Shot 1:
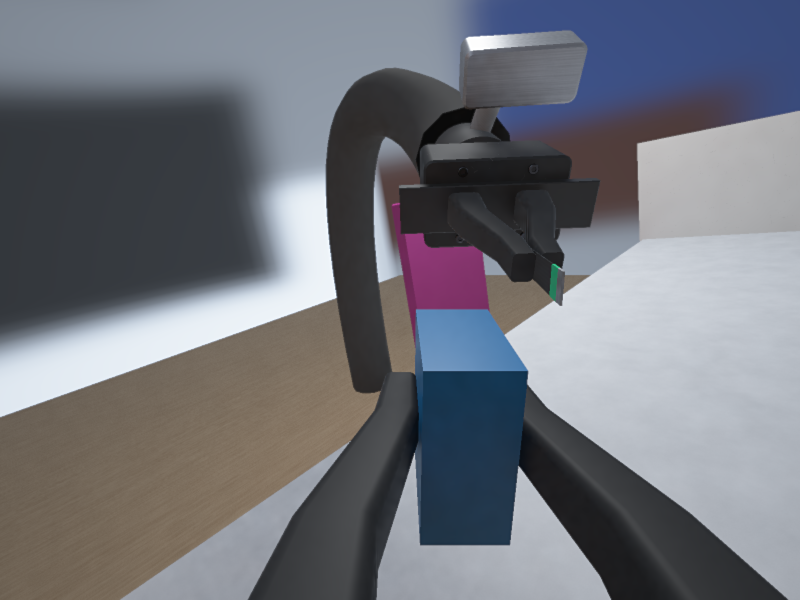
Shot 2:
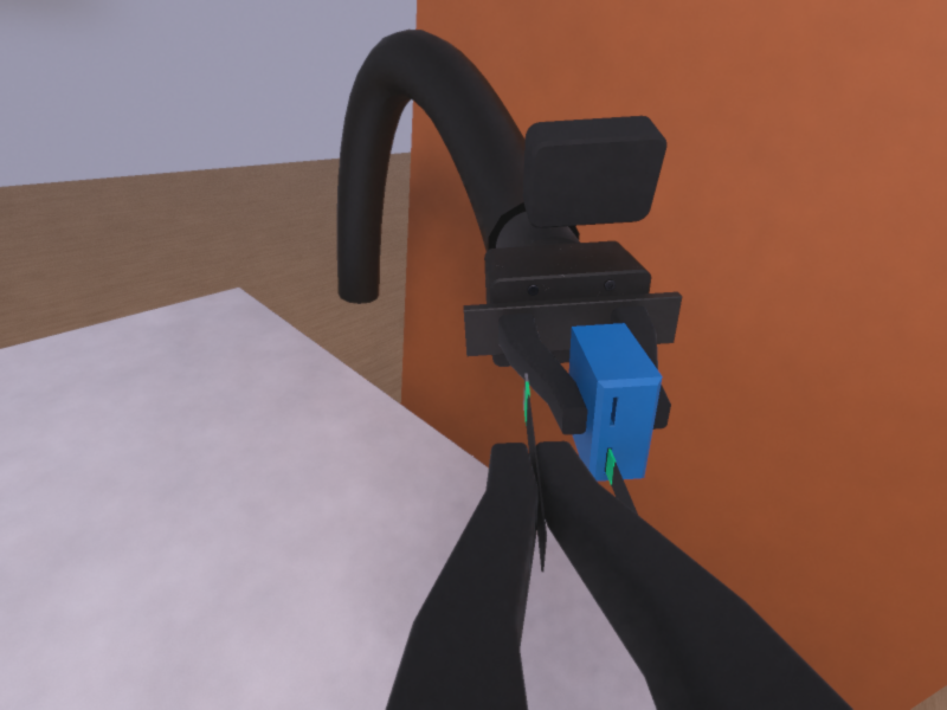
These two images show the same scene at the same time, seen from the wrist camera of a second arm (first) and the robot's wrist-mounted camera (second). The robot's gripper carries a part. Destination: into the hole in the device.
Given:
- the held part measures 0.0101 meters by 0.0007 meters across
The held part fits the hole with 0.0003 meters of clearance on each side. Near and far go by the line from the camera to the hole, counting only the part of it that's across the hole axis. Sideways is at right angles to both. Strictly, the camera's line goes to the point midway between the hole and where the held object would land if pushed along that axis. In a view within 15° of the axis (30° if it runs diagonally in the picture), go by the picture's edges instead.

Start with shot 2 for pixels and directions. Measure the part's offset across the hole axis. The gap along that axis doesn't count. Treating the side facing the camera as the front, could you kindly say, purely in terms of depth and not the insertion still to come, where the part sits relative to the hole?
In front of it
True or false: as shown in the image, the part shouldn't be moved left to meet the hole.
True
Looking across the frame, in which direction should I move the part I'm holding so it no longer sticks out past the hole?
To the right.
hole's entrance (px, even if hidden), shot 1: (464, 343)
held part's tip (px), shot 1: (562, 288)
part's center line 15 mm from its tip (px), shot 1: (547, 276)
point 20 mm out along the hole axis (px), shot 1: (454, 319)
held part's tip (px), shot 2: (525, 388)
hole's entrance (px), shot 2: (614, 412)
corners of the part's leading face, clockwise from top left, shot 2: (524, 373), (527, 373), (525, 403), (523, 403)
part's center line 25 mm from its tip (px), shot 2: (532, 449)
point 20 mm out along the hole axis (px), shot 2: (636, 457)
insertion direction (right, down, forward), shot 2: [-0.04, -0.50, 0.86]
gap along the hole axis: 5.3 mm
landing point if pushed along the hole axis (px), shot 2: (522, 378)
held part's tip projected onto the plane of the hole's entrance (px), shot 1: (570, 294)
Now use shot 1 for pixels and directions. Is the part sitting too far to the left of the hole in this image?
No
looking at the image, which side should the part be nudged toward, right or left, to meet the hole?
left
